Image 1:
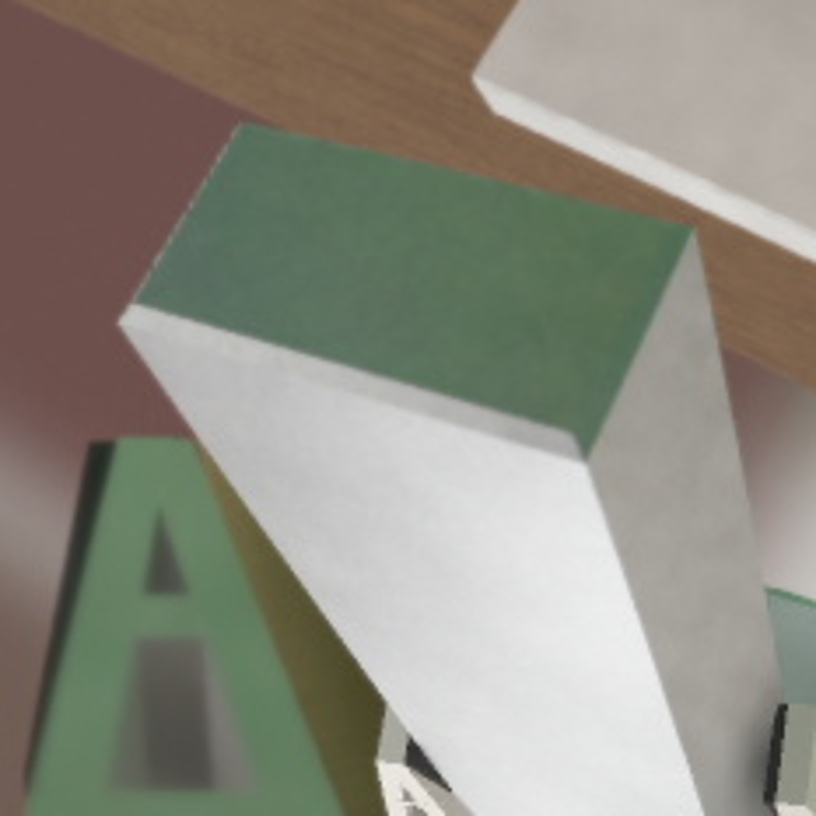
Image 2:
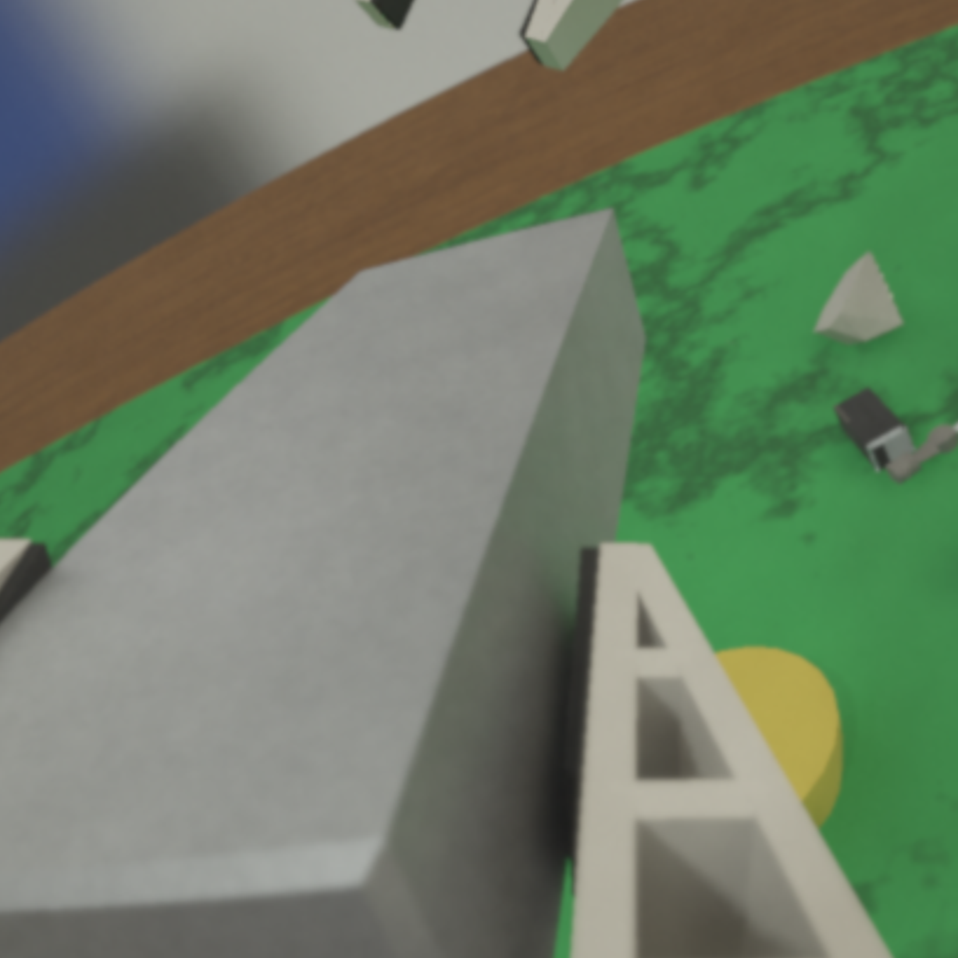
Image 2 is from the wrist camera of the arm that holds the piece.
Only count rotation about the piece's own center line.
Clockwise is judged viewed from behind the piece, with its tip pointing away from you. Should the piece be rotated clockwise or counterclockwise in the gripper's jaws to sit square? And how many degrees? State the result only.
clockwise, 13.6 degrees

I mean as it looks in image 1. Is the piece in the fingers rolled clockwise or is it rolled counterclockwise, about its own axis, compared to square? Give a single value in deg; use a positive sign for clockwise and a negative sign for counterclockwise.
13.6

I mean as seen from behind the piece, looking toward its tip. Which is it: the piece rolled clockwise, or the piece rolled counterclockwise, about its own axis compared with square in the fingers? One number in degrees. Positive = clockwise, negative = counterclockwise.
-13.6
